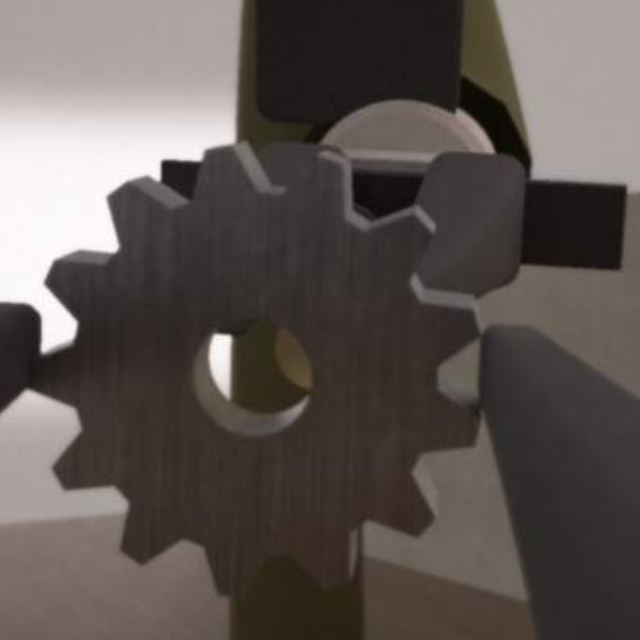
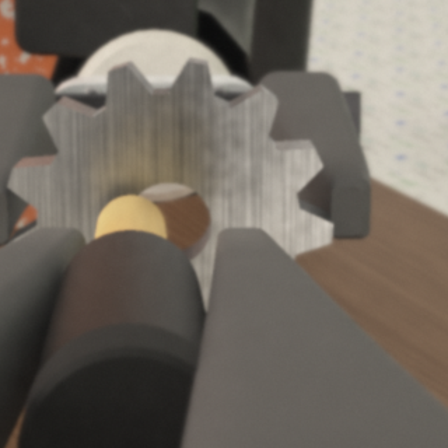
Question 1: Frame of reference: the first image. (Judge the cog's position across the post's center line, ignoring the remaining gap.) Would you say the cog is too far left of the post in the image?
Yes

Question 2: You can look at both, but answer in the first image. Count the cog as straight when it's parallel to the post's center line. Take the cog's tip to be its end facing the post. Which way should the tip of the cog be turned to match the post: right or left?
Left
